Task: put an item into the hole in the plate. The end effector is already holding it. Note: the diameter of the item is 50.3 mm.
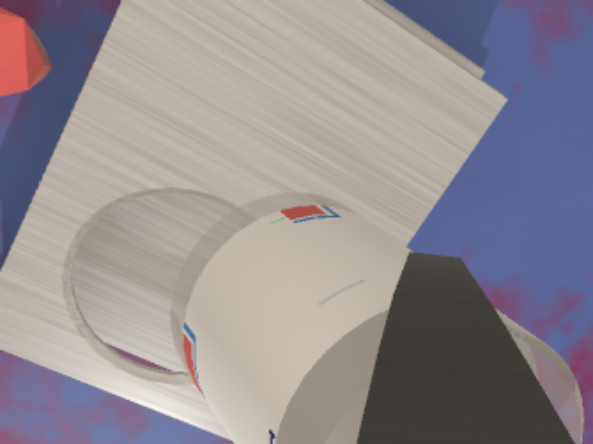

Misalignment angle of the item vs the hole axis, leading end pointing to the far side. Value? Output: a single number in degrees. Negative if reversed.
6
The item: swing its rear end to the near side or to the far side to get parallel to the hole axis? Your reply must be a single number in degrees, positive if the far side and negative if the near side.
6
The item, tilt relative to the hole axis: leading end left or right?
Left
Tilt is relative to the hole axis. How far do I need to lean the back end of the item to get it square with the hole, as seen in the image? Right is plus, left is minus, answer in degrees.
-18°
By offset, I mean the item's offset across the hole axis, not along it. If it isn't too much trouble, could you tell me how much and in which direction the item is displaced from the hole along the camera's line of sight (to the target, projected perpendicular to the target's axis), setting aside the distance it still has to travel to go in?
21 mm toward the camera
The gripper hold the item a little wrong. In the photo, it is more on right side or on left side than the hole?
Right side
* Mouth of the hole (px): (179, 293)
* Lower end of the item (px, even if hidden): (283, 304)
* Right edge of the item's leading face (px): (377, 294)
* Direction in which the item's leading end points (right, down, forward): [-0.46, -0.48, 0.75]
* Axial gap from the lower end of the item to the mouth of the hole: 43 mm
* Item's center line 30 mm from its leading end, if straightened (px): (291, 382)
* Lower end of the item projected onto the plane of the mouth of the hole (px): (273, 221)
